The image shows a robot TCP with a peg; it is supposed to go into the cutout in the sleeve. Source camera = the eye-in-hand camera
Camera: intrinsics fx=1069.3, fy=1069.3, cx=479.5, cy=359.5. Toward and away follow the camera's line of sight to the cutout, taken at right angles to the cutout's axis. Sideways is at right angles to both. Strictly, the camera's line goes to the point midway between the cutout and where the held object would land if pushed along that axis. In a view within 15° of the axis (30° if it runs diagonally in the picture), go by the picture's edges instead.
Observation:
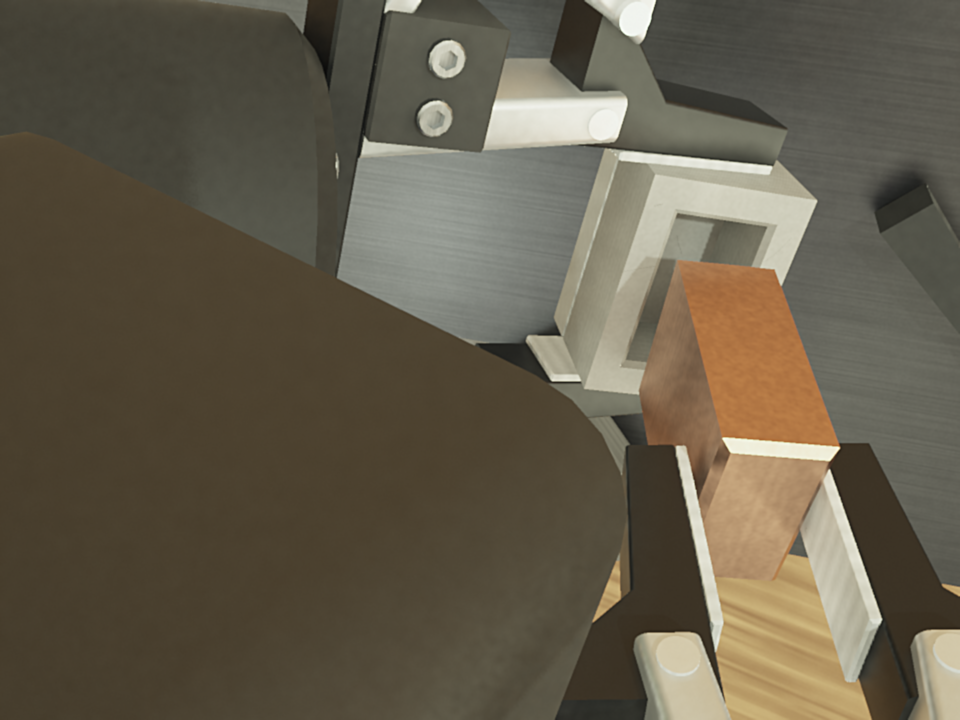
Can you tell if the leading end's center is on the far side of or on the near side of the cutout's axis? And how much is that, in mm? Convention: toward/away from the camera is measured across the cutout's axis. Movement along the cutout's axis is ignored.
1 mm to the far side
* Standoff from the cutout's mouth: 6 mm
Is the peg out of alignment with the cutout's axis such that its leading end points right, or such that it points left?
Right
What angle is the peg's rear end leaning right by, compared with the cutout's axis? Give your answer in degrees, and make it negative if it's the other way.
-11
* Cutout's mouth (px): (696, 298)
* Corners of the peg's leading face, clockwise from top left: (682, 262), (762, 270), (720, 386), (646, 380)
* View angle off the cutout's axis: 36°
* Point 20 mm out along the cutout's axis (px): (741, 366)
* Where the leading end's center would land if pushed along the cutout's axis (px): (689, 307)
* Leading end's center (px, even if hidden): (702, 327)
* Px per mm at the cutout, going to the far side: 5.1
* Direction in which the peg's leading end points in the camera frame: [-0.01, -0.66, 0.75]
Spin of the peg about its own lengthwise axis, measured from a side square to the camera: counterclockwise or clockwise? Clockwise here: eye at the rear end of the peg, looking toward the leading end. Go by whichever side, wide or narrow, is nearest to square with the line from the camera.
Clockwise
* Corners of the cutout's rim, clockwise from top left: (678, 215), (769, 229), (712, 372), (626, 363)
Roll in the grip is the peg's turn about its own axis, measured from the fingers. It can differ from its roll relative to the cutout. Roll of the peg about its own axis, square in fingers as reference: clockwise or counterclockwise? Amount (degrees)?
7° clockwise
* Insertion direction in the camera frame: [-0.16, -0.54, 0.82]
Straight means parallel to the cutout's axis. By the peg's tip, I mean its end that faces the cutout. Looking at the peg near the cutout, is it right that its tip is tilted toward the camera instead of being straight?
Yes
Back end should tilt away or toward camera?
toward
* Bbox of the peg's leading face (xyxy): [646, 262, 762, 386]
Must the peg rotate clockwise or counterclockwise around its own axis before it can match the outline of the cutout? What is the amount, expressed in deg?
7° clockwise
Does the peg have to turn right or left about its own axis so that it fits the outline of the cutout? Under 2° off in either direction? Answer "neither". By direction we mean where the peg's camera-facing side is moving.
Right
